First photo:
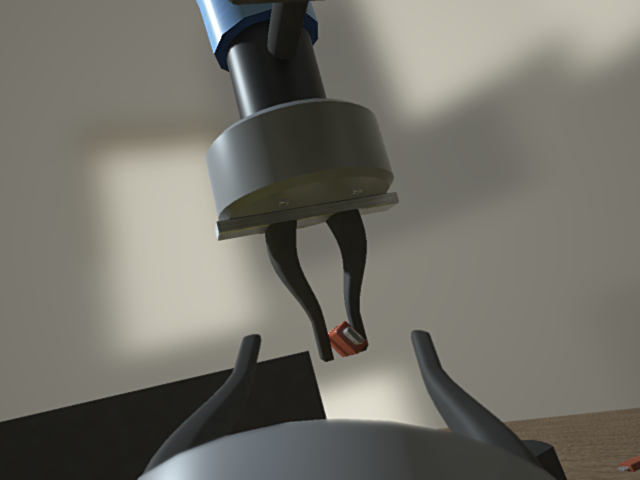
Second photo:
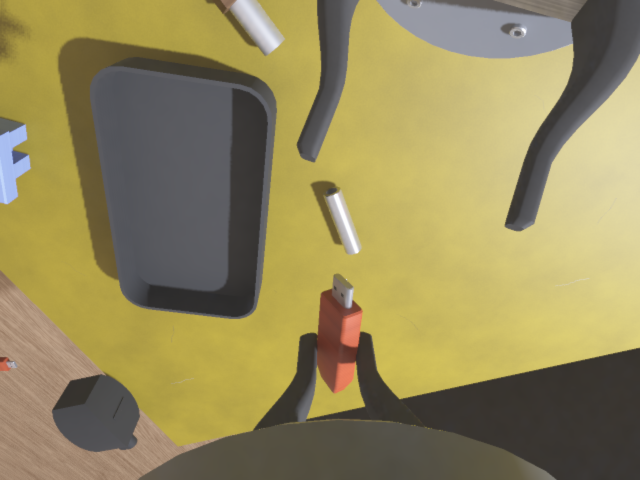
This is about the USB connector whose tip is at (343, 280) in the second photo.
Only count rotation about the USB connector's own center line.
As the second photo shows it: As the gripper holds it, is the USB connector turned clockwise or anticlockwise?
anticlockwise
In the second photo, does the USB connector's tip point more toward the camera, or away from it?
toward
